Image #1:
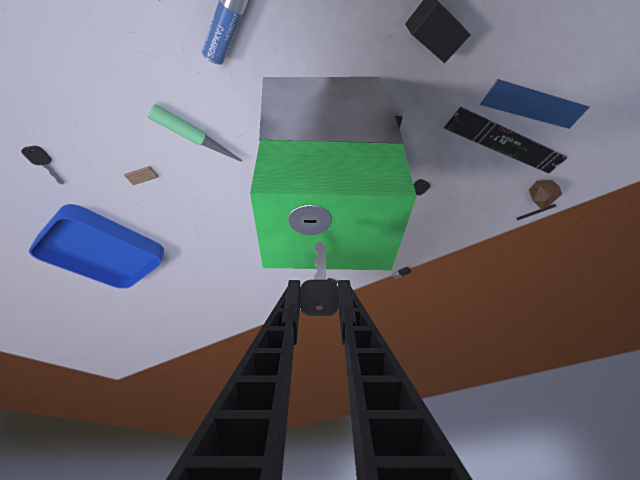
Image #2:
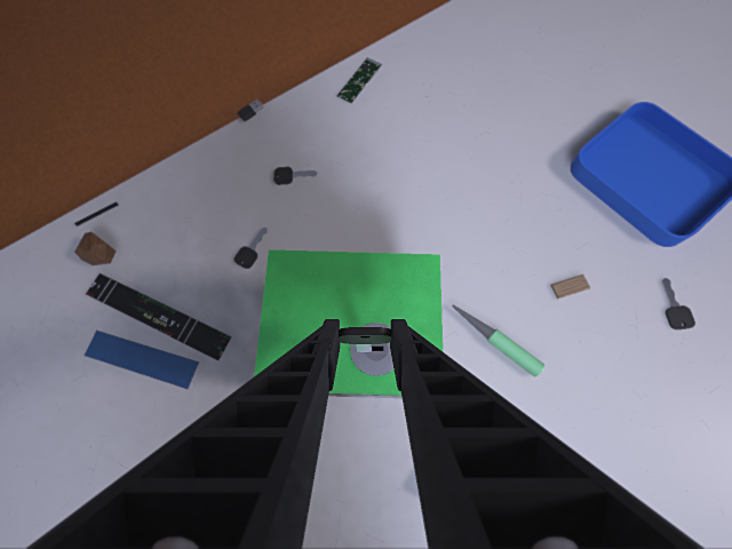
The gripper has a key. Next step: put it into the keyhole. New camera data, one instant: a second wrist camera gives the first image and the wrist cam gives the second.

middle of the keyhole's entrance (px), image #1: [310, 221]
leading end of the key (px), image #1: [319, 242]
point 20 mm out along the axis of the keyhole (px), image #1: [309, 244]
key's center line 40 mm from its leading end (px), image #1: [319, 300]
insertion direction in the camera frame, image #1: [0.00, -0.77, 0.63]
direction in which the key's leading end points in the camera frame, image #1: [0.01, -0.79, 0.62]
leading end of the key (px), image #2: [364, 350]
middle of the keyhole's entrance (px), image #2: [376, 348]
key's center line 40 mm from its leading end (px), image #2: [365, 335]
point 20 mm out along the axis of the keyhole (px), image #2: [377, 343]
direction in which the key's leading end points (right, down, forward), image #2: [-0.01, 0.33, 0.94]
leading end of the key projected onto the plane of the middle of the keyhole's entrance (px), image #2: [364, 355]
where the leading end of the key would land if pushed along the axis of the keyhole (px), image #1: [319, 217]
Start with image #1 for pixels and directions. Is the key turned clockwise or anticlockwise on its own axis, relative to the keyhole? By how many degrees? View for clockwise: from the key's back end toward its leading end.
anticlockwise, 2 degrees
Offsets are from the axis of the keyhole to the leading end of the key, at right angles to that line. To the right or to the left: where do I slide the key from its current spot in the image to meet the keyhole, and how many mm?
To the left, 6 mm
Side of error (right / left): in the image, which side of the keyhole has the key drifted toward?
Right
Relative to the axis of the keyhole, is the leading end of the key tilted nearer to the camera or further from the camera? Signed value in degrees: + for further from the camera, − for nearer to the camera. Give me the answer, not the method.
-1
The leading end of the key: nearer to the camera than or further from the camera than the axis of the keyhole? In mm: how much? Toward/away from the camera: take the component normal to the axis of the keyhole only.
nearer, 4 mm
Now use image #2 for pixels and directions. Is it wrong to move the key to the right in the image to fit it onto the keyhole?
No
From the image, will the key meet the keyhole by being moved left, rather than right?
No
